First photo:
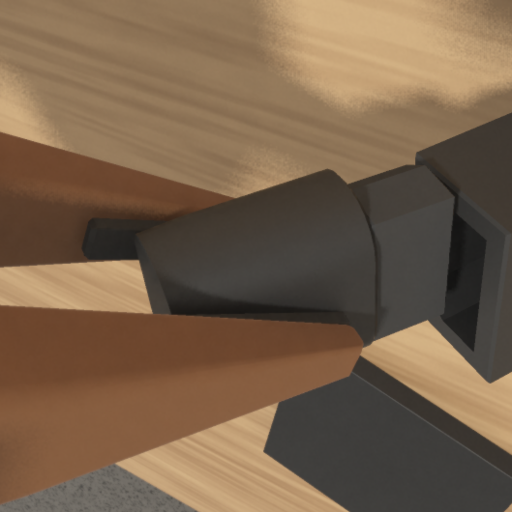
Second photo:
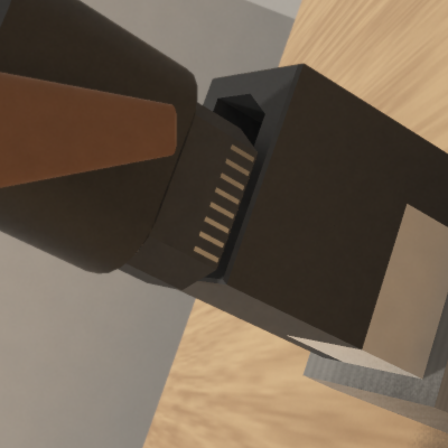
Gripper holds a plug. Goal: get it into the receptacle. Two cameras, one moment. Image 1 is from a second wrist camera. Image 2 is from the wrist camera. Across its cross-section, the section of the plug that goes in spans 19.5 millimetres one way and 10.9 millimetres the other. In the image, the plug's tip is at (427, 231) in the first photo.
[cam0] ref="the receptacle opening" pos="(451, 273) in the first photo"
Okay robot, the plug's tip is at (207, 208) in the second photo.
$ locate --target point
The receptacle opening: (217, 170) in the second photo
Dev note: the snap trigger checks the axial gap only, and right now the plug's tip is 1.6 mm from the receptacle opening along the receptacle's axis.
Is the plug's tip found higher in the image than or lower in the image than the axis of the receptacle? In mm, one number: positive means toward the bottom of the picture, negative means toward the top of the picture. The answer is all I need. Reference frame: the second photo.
4.3
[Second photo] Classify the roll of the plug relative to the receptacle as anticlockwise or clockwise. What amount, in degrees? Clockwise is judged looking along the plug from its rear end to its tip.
1 deg clockwise
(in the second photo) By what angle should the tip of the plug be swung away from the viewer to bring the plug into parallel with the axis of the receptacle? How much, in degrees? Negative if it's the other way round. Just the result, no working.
-6
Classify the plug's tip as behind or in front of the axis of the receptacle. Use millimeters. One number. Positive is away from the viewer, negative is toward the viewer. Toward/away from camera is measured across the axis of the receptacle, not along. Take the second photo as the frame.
-4.7
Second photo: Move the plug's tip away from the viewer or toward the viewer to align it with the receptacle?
away
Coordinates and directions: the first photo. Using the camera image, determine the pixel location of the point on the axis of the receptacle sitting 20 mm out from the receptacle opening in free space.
(317, 338)
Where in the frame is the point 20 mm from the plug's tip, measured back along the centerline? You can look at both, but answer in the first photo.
(280, 284)
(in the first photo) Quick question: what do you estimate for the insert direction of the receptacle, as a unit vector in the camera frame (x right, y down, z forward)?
[0.85, -0.40, 0.35]
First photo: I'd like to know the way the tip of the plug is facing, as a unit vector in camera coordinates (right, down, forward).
[0.90, -0.33, 0.29]
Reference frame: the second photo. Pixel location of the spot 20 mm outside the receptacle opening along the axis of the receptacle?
(77, 94)
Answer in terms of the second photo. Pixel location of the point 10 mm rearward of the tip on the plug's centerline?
(141, 171)
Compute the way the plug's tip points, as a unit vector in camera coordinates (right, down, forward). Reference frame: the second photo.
[0.75, 0.43, 0.51]
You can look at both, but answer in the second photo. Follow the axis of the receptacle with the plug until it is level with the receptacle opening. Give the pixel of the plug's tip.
(218, 213)
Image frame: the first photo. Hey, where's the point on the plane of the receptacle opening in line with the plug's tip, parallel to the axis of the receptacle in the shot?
(438, 226)
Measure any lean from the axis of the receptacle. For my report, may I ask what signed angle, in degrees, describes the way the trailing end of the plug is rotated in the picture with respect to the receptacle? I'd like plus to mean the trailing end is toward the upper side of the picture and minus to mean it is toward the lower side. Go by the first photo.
+5°
